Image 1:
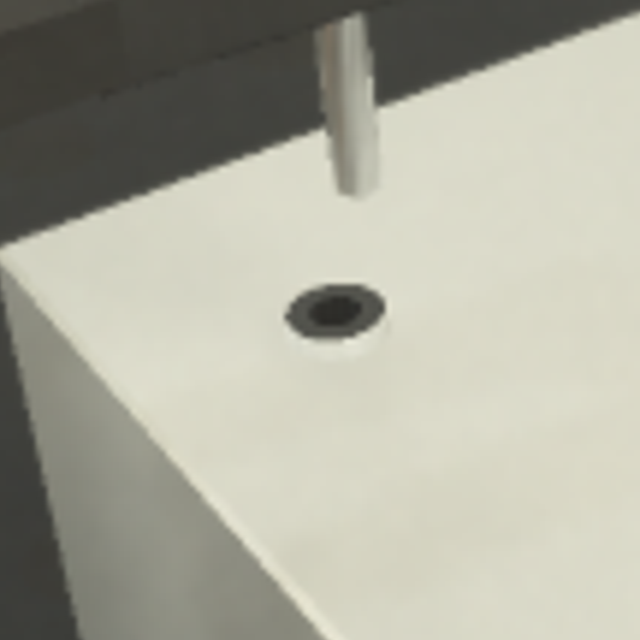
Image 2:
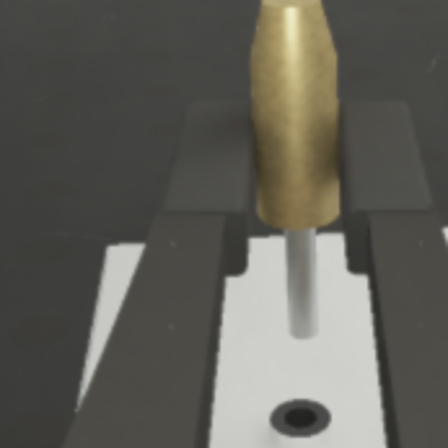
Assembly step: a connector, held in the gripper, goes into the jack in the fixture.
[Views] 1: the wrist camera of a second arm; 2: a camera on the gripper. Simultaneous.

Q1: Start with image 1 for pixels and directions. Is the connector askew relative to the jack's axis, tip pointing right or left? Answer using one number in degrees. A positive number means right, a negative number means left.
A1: 0
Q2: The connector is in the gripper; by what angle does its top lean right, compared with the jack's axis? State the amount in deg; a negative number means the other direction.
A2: 0
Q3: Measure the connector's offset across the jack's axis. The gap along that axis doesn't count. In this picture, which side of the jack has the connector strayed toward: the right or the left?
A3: It has strayed toward the right.
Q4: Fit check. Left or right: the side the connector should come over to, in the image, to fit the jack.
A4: Left
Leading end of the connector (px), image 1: x=359, y=190
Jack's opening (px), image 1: x=335, y=311
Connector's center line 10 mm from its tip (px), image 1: x=346, y=78
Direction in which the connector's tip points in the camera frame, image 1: [0.09, 0.79, 0.60]
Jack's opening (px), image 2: x=300, y=418
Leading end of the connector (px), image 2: x=304, y=334
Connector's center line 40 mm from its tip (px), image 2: x=292, y=41
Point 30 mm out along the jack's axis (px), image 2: x=295, y=215
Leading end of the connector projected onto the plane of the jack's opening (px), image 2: x=305, y=403
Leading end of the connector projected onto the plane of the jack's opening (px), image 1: x=373, y=303
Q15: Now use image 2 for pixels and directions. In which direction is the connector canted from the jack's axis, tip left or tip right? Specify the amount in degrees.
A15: Right, 1°
